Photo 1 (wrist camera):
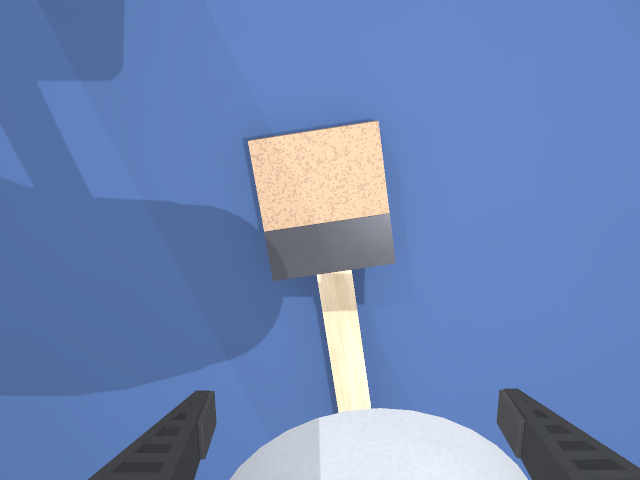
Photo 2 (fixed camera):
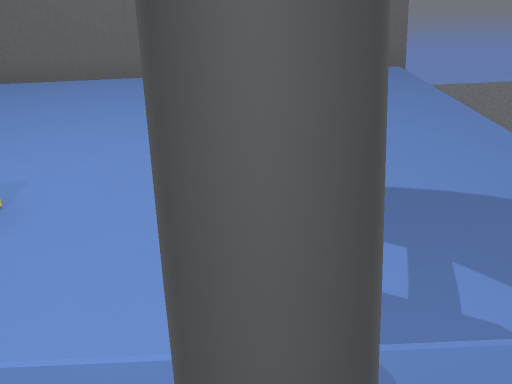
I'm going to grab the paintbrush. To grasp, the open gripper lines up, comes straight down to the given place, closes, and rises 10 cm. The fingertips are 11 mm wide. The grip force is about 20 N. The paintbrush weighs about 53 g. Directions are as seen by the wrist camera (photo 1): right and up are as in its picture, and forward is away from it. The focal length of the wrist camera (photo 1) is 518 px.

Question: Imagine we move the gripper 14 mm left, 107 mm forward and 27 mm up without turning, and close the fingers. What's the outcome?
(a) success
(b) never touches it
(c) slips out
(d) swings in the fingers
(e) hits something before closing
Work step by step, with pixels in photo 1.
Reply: Open fingertips: (231, 284) and (396, 283)
Their height above the table: 20 mm
Way in: clear.
Between the pads: nothing. They close 7 mm short of it.
Answer: b

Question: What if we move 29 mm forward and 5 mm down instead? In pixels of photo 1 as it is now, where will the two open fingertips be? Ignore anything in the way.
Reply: (232, 394) and (469, 393)
